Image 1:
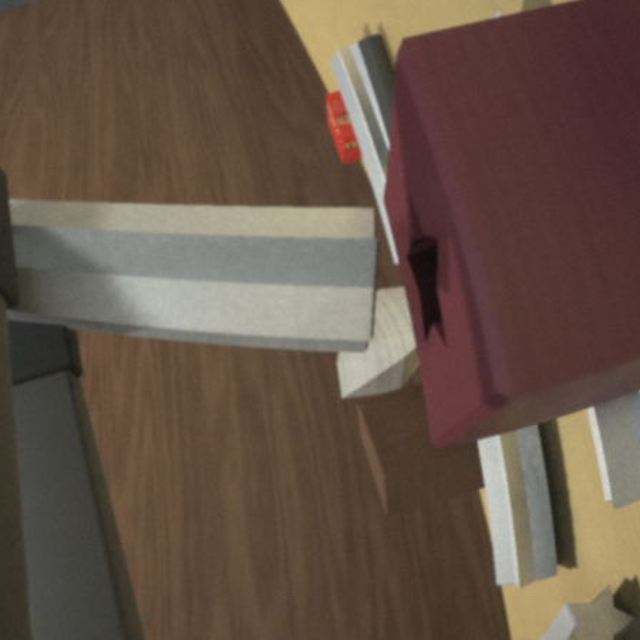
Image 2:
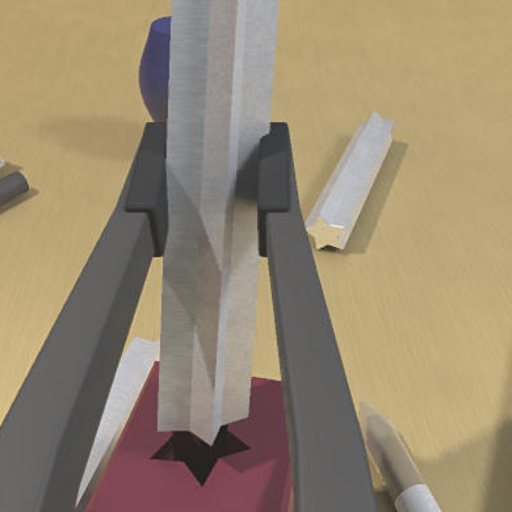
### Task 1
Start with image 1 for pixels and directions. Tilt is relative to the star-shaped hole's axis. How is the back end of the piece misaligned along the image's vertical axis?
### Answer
Tilted up

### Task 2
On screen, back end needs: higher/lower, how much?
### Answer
Lower, 13°

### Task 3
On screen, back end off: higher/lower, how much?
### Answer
Higher, 13°

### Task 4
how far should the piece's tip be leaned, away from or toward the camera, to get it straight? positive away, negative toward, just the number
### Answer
+5°
